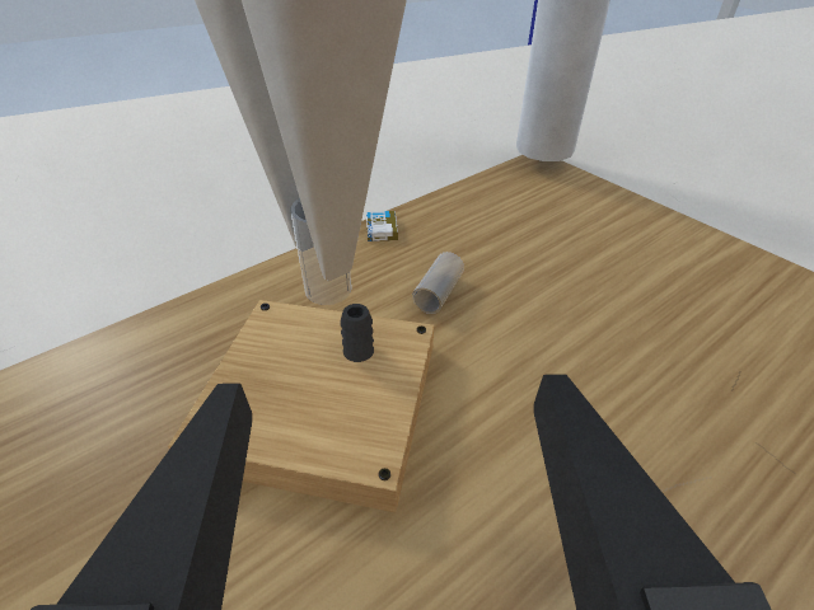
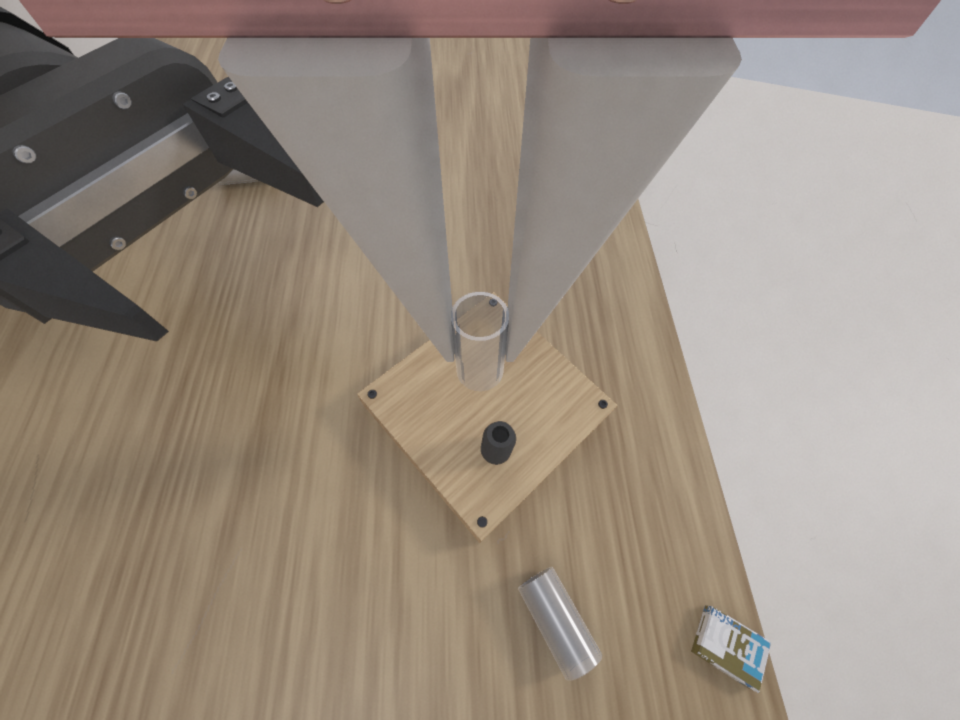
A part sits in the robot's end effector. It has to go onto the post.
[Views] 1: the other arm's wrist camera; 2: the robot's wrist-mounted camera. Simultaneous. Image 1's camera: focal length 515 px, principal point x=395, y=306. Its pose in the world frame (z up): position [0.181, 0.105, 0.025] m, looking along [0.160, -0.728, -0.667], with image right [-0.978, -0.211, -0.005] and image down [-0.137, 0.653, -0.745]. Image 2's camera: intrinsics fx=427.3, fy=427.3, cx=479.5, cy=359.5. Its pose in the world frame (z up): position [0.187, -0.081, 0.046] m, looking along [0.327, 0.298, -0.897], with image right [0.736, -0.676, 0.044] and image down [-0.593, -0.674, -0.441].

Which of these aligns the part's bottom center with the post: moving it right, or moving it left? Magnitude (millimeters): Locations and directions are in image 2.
Right, 12.8 mm
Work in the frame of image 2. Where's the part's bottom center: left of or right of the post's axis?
Left
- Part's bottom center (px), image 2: x=479, y=370
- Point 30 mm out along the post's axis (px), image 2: x=507, y=410
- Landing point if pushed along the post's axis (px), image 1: x=334, y=340
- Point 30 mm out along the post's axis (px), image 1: x=351, y=257
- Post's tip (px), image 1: x=355, y=312
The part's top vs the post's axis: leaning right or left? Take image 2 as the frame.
Left
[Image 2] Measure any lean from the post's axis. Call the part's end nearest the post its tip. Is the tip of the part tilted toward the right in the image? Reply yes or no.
yes
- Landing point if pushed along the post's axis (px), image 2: x=477, y=397
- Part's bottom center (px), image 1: x=328, y=289
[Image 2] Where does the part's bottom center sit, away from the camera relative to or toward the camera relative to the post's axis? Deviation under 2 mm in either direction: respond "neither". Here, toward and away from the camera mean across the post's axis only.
Away
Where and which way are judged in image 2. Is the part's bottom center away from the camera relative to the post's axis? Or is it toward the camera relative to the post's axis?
Away
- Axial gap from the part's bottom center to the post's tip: 27.9 mm
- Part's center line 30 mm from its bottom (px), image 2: x=479, y=327
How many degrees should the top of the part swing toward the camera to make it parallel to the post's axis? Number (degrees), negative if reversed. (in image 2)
1.2
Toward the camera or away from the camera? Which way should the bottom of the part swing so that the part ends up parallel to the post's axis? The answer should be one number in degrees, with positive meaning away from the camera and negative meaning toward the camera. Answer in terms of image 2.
1.2
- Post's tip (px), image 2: x=500, y=434
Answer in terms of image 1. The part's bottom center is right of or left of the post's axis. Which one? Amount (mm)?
Left, 10.1 mm
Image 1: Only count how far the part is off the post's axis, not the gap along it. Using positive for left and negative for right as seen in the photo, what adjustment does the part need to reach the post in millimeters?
-10.1 mm
